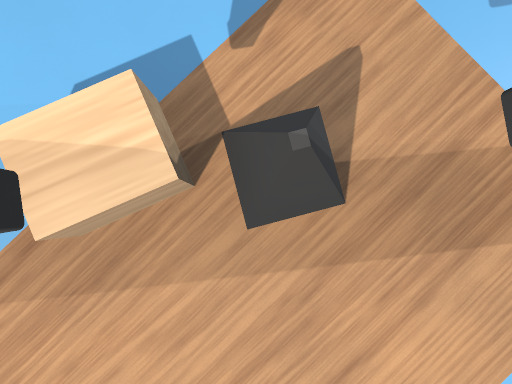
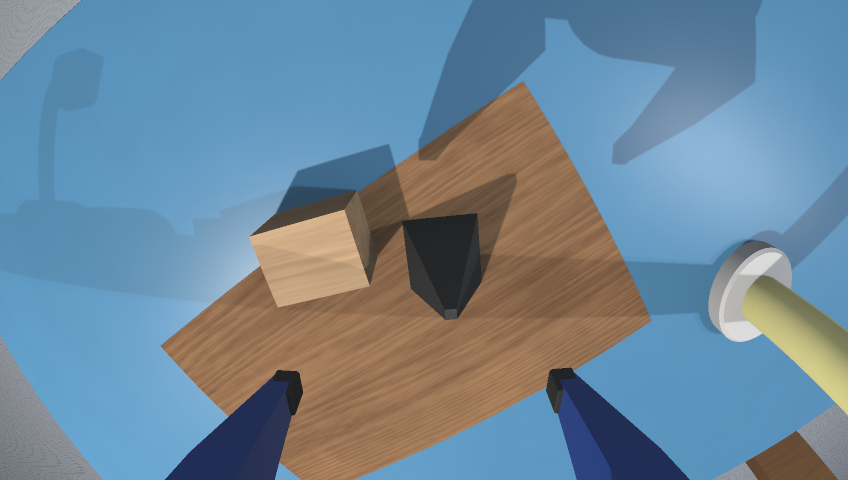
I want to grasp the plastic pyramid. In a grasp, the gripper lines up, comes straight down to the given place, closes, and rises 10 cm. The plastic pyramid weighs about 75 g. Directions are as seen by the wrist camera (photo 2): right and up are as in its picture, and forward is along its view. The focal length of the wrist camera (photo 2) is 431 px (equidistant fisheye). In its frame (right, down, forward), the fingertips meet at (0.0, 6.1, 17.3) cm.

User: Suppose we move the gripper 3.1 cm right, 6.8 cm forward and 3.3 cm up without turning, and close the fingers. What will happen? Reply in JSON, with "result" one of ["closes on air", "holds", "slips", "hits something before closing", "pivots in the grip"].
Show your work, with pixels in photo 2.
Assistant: Open fingertips: (386, 289) and (568, 286)
Their height above the table: 5.7 cm
Way in: clear.
The fingers overlap it by 3.1 cm from their tips.
Width at the pads: 2.0 cm
Once gripped, the pads press on it about 15° from head-on.
Weight: about 75 g
Center of mass: (444, 266), 0.1 cm horizontally from the middle of where it's gripped
The pads can hold that.
Answer: {"result": "holds"}

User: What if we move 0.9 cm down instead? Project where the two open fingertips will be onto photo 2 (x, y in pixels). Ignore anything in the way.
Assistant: (301, 401) and (544, 399)

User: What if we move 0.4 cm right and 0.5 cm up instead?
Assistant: (309, 371) and (556, 368)

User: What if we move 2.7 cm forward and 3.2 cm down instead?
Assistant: (320, 424) and (528, 423)
